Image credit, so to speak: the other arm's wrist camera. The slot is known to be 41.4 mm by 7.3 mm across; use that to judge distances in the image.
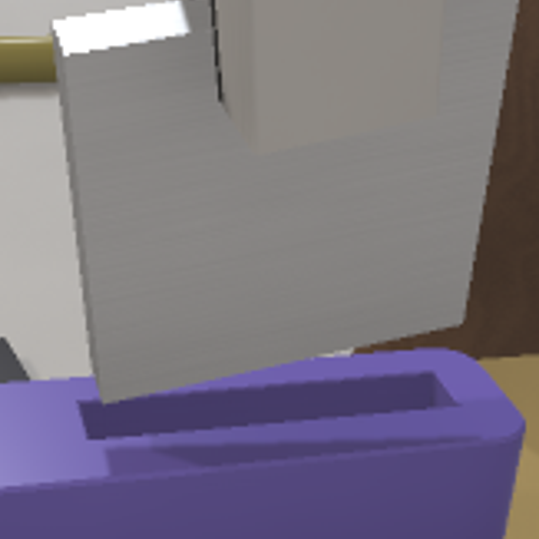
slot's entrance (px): (271, 403)
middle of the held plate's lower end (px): (279, 346)
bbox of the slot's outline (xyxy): [78, 371, 459, 439]
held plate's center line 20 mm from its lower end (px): (283, 200)
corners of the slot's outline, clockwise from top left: (78, 401), (434, 371), (459, 404), (88, 439)
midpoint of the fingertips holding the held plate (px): (293, 67)
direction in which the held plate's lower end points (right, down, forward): [0.02, 0.72, 0.70]
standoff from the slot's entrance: 7.9 mm
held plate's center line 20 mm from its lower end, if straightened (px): (293, 170)
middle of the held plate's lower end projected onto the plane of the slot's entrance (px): (274, 409)

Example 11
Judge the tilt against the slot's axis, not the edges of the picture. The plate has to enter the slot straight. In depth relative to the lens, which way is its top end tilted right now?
Toward the lens

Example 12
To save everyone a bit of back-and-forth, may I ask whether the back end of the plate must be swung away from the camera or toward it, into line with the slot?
Away

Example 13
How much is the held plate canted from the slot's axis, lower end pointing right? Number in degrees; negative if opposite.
+2.0

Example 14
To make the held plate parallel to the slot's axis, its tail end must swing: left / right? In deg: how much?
right, 2.0°

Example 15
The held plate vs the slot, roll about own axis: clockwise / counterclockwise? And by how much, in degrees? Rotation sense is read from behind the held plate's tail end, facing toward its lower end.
counterclockwise, 2.9°

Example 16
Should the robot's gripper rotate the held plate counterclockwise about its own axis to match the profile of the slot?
no
